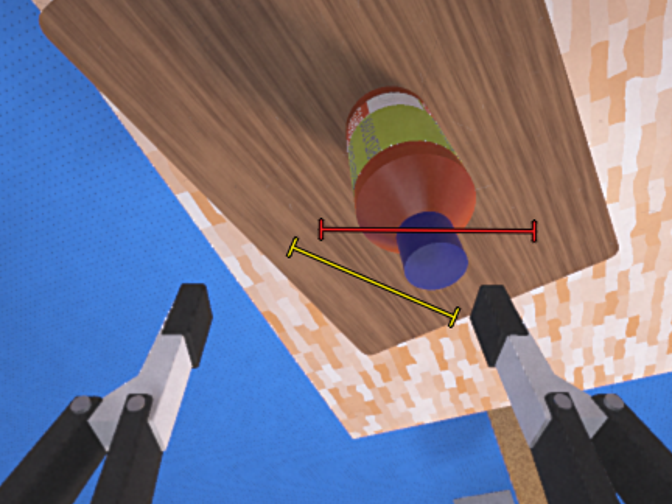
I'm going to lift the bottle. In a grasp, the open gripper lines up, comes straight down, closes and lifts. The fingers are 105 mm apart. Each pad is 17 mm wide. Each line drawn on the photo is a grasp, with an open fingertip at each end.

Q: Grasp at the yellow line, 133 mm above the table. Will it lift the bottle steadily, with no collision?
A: No
